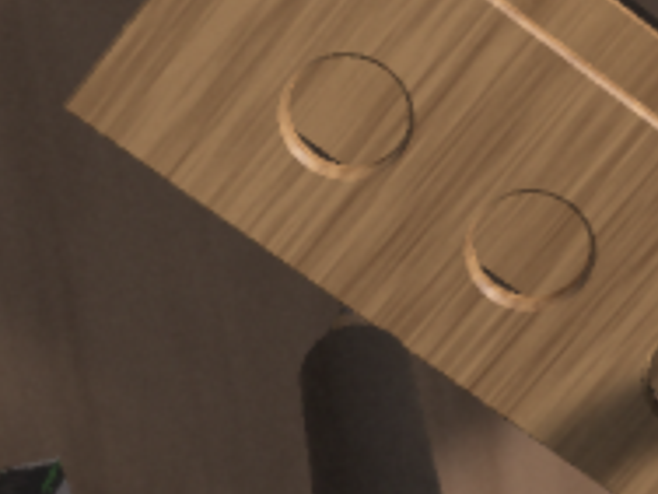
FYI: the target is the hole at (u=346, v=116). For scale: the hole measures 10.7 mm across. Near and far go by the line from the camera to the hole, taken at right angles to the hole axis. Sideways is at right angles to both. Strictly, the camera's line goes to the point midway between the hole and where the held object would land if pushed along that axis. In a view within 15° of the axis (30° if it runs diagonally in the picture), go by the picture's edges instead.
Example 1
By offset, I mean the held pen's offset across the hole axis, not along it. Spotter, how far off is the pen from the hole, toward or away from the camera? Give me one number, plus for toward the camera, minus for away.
-8 mm
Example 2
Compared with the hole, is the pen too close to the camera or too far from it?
Too far
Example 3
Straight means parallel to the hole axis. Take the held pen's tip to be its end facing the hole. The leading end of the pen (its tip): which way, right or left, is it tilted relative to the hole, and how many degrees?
Left, 13°
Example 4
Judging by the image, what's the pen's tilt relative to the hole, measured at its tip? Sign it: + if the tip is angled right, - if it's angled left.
-13°
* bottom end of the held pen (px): (345, 312)
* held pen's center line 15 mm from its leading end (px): (362, 411)
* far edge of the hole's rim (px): (325, 169)
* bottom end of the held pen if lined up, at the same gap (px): (308, 200)
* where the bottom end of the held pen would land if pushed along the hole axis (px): (378, 217)
